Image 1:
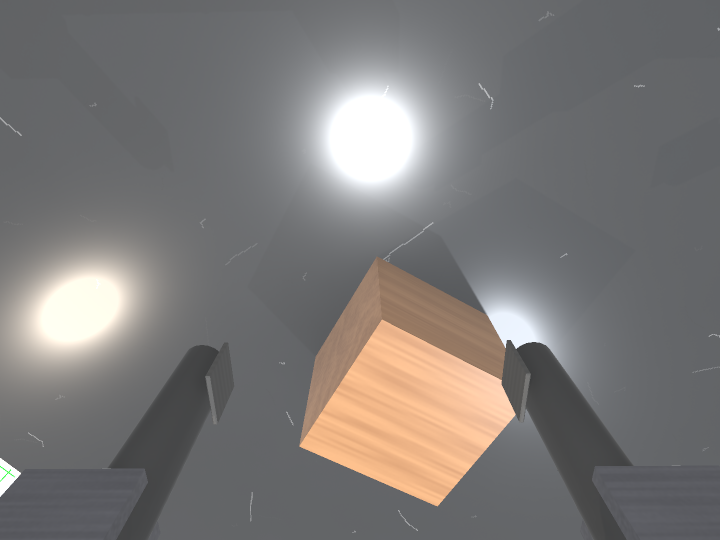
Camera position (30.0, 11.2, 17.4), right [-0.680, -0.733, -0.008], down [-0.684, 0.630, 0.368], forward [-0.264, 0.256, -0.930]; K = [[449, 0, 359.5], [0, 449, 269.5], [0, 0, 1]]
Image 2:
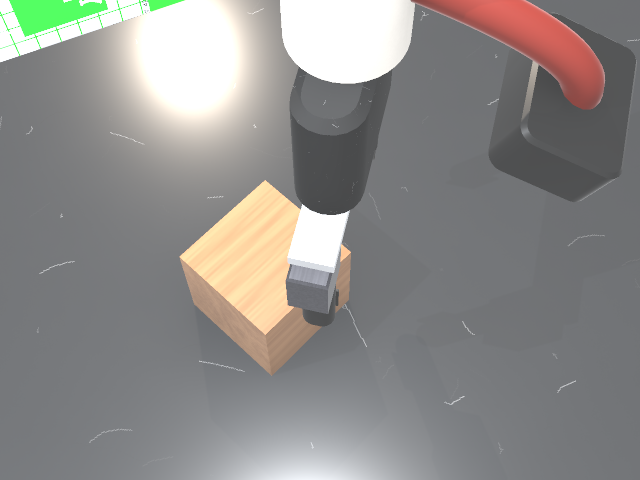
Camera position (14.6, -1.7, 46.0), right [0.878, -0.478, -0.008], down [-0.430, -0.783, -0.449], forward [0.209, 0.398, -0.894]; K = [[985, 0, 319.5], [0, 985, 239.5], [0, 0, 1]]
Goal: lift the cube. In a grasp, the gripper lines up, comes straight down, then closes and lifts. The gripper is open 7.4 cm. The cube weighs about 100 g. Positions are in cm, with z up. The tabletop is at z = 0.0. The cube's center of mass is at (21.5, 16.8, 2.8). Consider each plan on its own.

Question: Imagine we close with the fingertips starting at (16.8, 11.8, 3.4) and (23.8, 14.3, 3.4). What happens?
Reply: A finger hits the cube on the way in.

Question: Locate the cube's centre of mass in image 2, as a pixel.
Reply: (268, 279)

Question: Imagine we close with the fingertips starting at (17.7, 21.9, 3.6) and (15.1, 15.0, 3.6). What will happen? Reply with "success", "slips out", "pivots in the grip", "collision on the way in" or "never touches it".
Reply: never touches it
